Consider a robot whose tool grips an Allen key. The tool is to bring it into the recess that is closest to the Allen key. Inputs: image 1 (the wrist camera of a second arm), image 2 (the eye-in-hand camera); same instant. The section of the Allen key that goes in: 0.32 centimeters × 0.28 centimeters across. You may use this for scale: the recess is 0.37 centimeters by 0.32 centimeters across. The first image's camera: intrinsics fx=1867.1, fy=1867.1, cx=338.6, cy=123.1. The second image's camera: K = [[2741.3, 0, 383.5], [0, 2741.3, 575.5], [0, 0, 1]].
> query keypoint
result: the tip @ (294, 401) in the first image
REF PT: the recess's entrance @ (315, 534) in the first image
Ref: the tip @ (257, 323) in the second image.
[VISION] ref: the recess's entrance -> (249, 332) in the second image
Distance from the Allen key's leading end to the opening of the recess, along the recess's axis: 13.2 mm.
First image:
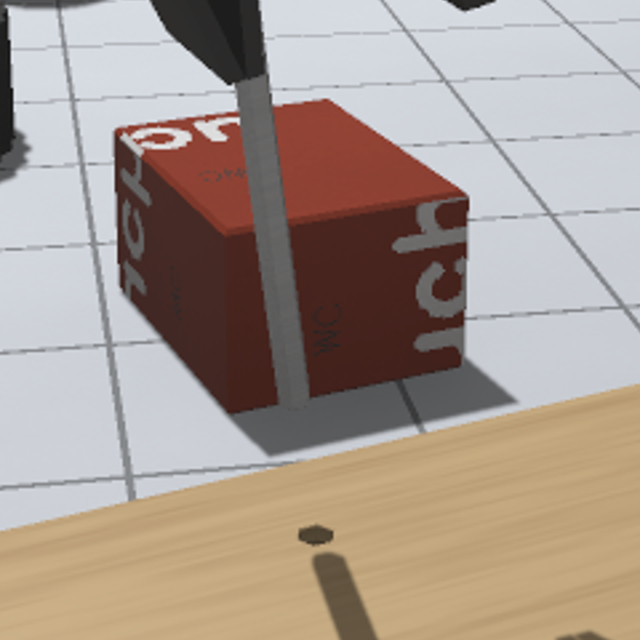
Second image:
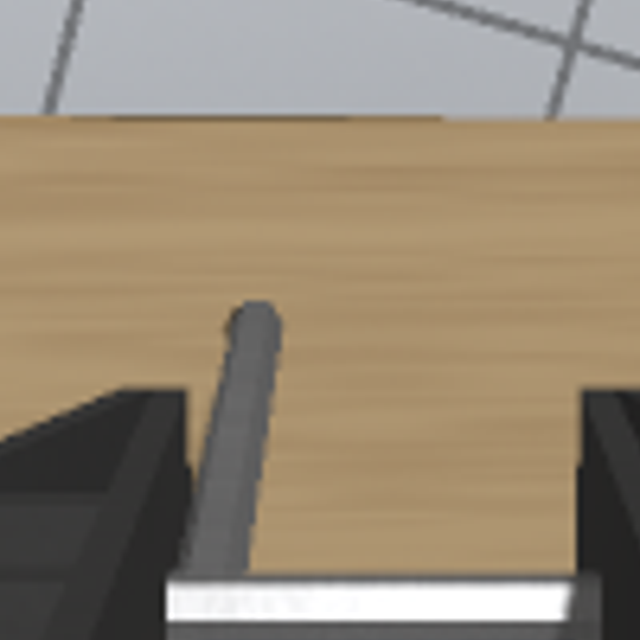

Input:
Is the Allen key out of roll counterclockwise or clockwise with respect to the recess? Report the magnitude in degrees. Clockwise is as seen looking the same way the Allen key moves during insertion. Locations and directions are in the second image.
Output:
Unclear from this view: probably between 4° clockwise and 25° counterclockwise. I'd look again from closer, or from another side.
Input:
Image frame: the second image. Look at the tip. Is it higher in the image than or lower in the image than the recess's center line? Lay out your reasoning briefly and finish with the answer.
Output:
Tip at (257, 323), recess at (249, 332)
Gap along the axis ≈ 13.2 mm
Pushed straight in, it lands at (234, 296)
Its miss has a component of 36.6 px toward the top of the picture
Scale that way ≈ 15.06 px/mm
Offset = 36.6 / 15.06 = 2.4 mm
=> higher
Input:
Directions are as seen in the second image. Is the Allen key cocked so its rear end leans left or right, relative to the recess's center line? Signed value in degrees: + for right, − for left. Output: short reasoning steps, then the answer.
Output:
Tip at (257, 323)
50 mm back along its center line: (208, 589)
If it were straight, that would be at (392, 478)
The difference has a component of 182.0 px left
At about 22.56 px/mm, that's 182.0 / 22.56 = 8.1 mm
Its rear end leans asin(8.1 / 50) = 9° that way, so its tip points right
=> -9
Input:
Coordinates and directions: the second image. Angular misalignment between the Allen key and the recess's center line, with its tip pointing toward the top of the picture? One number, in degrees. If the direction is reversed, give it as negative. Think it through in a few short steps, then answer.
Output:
Tip at (257, 323)
50 mm back along its center line: (208, 589)
If it were straight, that would be at (392, 478)
The difference has a component of 108.6 px toward the bottom of the picture
At about 22.22 px/mm, that's 108.6 / 22.22 = 4.9 mm
Its rear end leans asin(4.9 / 50) = 6° that way, so its tip points toward the top of the picture
=> 6
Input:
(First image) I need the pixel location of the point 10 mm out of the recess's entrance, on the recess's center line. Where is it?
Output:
(315, 440)
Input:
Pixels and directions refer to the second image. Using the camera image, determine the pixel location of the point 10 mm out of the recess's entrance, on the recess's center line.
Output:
(268, 354)
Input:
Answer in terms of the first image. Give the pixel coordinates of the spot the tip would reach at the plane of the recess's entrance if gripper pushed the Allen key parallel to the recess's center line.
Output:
(295, 525)
